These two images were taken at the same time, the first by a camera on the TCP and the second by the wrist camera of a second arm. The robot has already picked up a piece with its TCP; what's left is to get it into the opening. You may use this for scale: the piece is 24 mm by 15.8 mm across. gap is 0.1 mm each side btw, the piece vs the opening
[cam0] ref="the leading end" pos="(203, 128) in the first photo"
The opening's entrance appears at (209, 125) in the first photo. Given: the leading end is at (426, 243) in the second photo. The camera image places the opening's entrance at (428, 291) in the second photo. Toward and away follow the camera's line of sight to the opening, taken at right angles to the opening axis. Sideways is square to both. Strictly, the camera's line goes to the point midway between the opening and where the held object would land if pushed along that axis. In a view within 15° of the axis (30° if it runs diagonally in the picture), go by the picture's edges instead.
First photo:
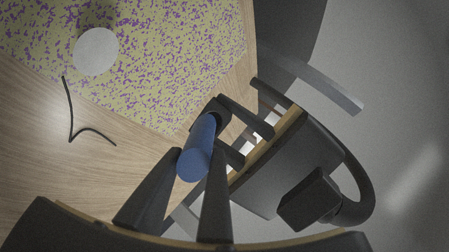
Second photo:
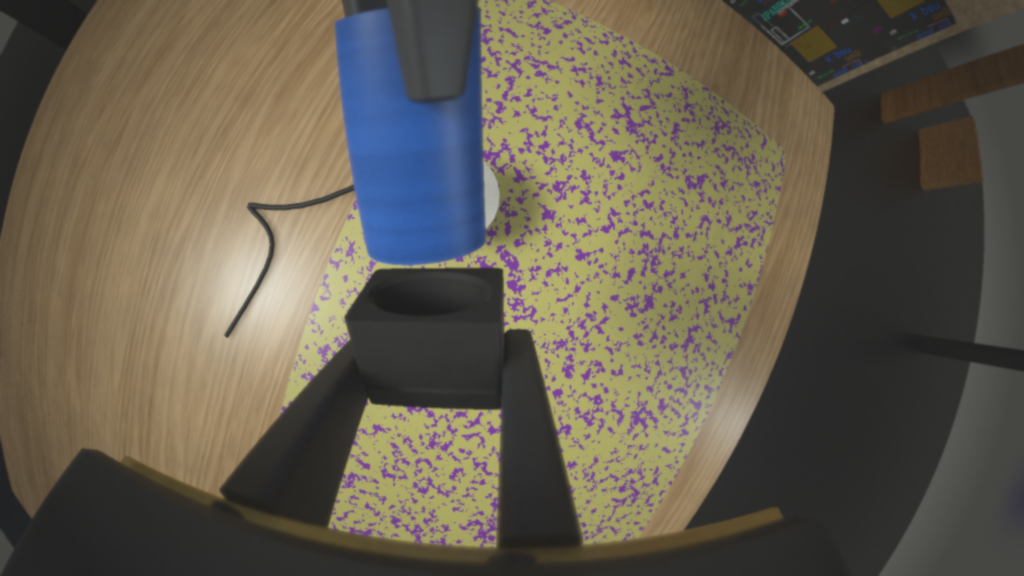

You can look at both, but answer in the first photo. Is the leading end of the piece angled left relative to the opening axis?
Yes

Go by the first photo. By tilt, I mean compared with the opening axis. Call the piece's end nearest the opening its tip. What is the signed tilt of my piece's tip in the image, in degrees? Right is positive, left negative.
-6°

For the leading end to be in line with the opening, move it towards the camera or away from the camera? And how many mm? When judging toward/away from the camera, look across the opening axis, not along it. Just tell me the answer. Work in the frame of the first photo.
0 mm

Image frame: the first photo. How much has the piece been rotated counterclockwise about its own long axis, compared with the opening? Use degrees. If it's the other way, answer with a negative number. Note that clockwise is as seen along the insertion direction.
10

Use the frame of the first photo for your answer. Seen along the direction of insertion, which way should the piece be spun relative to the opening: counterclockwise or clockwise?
It should be spun clockwise.

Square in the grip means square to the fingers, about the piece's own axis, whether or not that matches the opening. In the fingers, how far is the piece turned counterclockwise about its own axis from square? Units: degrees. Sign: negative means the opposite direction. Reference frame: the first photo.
-26

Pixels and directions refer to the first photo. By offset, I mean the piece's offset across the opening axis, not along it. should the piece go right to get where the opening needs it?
yes

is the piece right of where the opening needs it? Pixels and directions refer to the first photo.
no

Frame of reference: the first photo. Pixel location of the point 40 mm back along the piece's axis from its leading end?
(193, 162)

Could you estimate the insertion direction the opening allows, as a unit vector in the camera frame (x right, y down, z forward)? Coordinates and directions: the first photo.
[0.11, -0.36, 0.92]

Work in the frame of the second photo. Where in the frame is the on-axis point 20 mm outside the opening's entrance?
(418, 196)

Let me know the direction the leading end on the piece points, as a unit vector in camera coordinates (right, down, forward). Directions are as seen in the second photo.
[0.00, 0.82, 0.58]

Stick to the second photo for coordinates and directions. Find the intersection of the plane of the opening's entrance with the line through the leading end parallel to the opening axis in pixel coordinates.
(430, 286)

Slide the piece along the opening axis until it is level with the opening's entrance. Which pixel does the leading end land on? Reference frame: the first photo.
(206, 123)

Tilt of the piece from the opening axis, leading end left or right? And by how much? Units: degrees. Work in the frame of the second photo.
Right, 1°
